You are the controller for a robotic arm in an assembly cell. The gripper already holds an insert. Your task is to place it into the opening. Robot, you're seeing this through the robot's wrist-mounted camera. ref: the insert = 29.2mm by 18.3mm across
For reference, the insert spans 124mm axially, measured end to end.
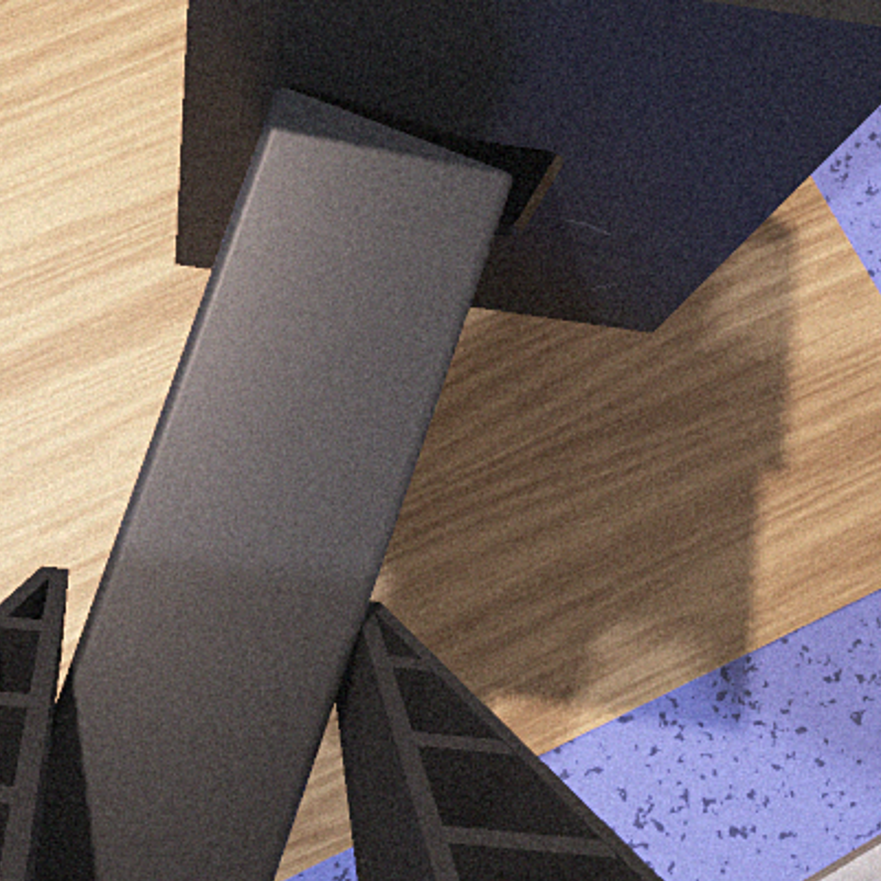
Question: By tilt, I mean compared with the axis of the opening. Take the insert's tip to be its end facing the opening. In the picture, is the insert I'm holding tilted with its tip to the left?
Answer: No

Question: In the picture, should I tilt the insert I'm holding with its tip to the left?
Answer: Yes

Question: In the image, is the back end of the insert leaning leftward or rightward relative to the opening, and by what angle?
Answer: Leftward, 12°

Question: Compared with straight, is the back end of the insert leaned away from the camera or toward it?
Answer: Away from the camera

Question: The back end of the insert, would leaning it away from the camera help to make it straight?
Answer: No

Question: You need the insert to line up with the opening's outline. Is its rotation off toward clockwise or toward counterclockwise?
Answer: It's off toward clockwise.

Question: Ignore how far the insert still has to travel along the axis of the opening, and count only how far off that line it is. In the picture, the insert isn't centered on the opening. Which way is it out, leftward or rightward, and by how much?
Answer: Leftward, 5 mm

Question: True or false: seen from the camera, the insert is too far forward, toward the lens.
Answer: True

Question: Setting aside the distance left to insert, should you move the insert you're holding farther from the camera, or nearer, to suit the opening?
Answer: Farther

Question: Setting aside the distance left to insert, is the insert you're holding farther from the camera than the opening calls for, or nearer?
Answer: Nearer
